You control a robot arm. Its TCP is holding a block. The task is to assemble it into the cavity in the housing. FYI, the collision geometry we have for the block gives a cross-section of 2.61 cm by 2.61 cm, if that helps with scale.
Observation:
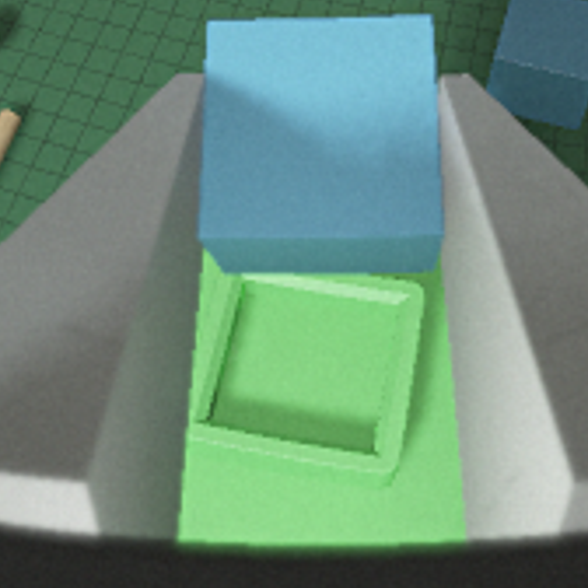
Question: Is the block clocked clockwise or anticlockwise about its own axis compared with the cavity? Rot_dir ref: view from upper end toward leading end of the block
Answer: anticlockwise
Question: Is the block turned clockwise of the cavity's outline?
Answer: No.
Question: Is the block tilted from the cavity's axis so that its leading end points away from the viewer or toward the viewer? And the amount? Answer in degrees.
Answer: away, 15°
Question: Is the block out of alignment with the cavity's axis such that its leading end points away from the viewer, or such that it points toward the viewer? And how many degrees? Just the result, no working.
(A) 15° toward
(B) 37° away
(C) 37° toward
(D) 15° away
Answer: D
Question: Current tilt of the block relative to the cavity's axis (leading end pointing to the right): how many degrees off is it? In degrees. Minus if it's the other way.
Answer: 3
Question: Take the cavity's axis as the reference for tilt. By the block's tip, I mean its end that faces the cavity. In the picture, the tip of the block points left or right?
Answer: right
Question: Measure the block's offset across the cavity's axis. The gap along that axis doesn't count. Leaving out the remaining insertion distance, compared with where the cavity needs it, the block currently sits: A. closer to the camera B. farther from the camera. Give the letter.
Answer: A
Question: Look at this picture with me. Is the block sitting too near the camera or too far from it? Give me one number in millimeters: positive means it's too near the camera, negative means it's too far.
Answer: +8.8 mm
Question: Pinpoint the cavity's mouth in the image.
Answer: [305, 358]
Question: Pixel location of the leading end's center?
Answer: [328, 177]
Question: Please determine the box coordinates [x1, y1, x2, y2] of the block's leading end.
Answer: [224, 82, 434, 275]
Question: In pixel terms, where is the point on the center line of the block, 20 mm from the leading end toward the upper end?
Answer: [320, 128]
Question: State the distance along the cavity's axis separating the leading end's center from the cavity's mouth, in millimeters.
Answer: 88.4 mm
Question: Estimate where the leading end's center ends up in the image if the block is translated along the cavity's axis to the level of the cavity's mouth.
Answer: [317, 398]
